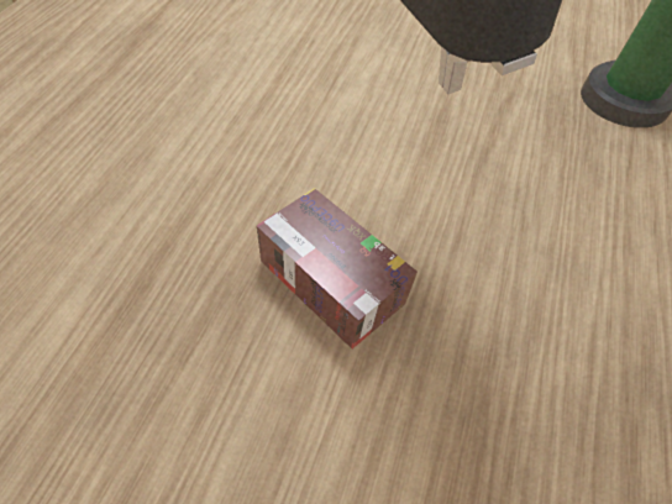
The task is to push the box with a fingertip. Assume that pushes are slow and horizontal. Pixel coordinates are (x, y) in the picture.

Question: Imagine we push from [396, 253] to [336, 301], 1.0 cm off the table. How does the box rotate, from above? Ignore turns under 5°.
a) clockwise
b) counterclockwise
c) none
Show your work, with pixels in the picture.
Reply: In the picture, it goes mostly left.
The center of mass is at [332, 265]. Projected to the push's height, it's at [331, 275].
The push's line passes below the center of mass.
Pushing left, below the center of mass, turns it clockwise.
Answer: a
